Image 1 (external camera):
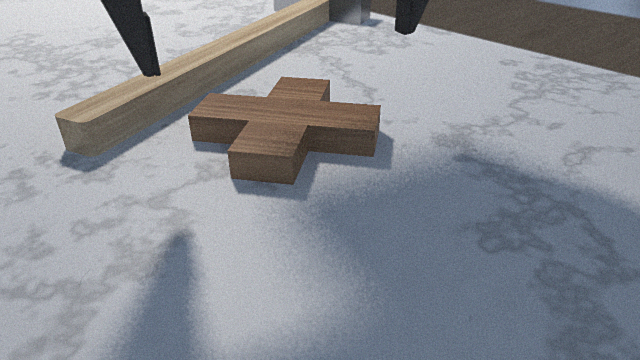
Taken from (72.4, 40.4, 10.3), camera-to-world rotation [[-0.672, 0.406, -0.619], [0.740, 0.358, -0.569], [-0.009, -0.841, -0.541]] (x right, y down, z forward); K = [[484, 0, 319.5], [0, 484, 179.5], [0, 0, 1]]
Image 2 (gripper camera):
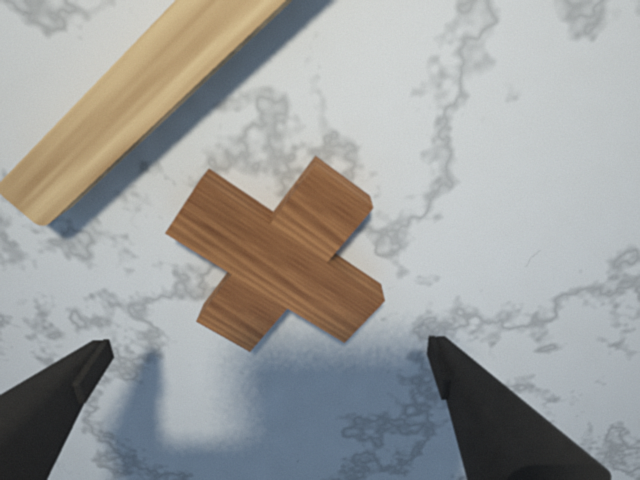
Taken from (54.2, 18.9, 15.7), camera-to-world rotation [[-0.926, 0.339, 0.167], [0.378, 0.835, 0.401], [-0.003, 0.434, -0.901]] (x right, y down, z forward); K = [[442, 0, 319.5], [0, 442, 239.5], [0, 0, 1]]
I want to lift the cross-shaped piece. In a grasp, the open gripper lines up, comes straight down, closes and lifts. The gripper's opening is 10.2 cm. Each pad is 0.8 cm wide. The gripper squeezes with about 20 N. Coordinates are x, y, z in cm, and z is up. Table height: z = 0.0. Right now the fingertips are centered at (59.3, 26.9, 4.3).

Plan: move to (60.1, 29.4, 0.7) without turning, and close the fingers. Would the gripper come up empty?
Yes
